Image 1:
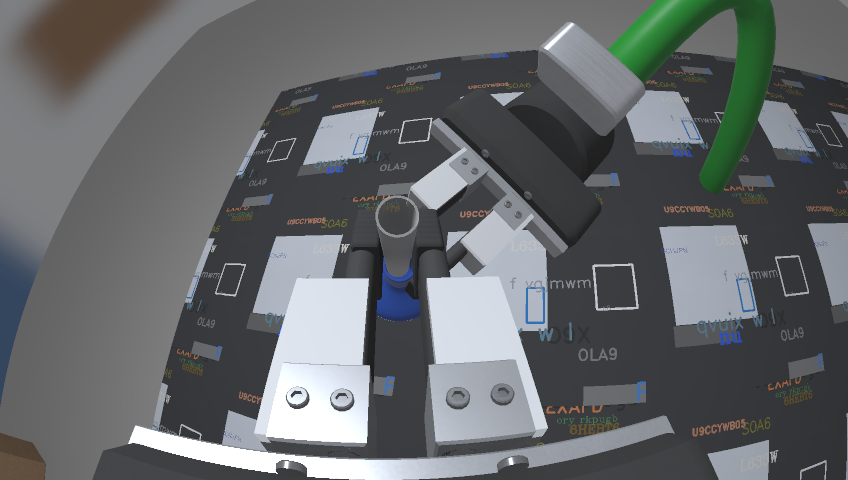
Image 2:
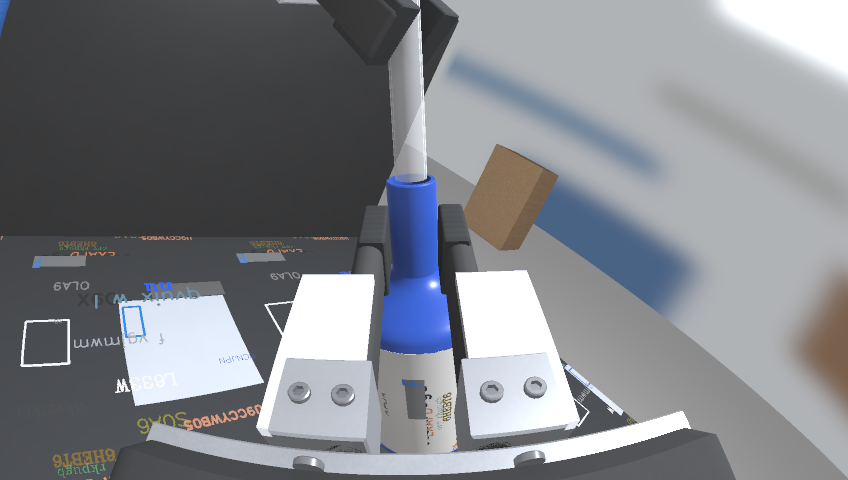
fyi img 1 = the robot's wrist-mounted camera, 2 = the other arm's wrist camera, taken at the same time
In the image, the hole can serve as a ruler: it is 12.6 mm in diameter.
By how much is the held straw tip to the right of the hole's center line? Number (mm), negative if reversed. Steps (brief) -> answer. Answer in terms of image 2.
Leading end at [411, 177], hole at [410, 179]
Gap along the axis ≈ 0.2 mm
Pushed straight in, it lands at [411, 178]
Its miss has a component of 0.4 px to the right
Scale that way ≈ 3.21 px/mm
Offset = 0.4 / 3.21 = 0.1 mm
=> 0.1
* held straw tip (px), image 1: [397, 266]
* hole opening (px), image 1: [399, 264]
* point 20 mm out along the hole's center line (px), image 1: [399, 257]
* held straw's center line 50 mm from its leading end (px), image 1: [397, 243]
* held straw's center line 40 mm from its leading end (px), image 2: [404, 48]
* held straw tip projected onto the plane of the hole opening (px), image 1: [397, 266]
